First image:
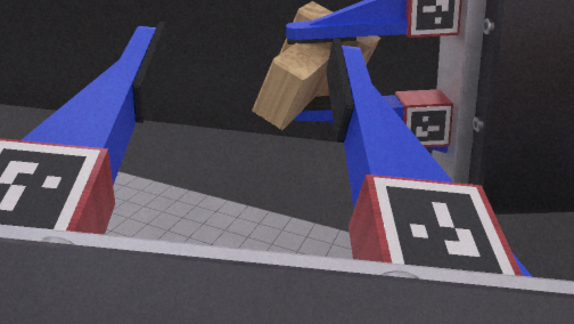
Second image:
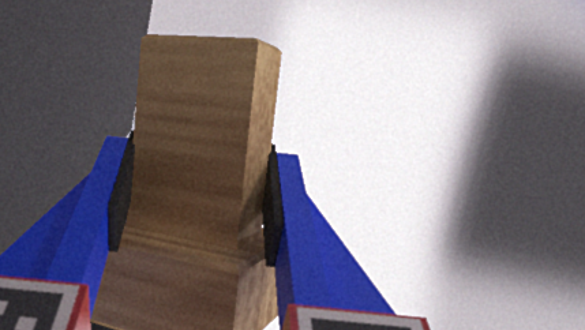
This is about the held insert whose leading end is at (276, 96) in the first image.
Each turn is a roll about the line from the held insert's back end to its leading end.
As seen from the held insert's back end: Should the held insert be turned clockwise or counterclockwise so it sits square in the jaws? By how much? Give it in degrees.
25° clockwise
